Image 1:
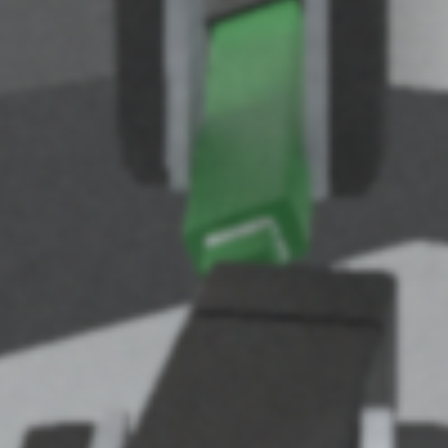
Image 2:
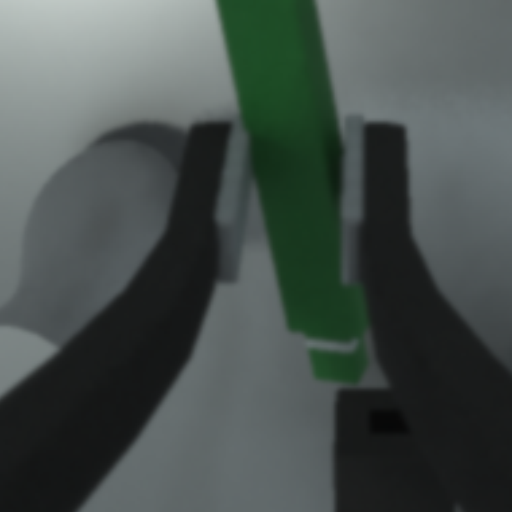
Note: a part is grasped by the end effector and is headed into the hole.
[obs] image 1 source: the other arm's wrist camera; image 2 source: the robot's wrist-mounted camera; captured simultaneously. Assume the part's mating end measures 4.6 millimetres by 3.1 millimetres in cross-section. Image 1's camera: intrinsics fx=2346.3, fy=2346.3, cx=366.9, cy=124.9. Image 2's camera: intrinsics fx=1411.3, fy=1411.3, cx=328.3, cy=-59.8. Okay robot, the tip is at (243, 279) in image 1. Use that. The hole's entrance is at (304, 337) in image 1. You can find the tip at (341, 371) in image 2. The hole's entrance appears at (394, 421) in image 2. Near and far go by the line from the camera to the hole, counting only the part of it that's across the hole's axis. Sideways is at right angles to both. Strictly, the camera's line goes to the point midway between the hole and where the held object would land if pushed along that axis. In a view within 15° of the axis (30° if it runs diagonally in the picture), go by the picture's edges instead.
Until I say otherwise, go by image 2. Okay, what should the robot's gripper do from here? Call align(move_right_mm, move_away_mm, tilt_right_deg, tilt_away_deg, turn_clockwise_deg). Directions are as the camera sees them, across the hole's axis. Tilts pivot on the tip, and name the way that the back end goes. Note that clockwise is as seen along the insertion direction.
align(4.9, 0.5, 9, -2, -20)
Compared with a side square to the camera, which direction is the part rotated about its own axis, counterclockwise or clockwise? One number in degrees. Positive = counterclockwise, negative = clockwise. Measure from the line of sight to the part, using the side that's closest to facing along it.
-29
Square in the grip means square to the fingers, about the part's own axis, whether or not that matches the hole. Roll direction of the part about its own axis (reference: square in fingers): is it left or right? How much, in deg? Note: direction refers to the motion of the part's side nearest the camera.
Left, 20°
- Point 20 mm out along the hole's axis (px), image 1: (352, 203)
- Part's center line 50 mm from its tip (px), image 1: (263, 33)
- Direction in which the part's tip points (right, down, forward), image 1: [0.02, 0.34, -0.94]
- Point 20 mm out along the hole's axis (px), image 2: (395, 247)
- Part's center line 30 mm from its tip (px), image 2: (283, 88)
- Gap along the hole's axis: 6.3 mm
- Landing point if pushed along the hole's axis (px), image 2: (342, 424)
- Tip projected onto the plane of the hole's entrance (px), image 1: (224, 324)
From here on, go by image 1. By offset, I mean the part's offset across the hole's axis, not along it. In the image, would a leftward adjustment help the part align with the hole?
No
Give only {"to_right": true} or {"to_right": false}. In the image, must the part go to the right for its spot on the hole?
{"to_right": true}
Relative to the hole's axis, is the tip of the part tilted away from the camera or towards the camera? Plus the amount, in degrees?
Towards, 5°
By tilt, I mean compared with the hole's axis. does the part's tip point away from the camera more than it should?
no
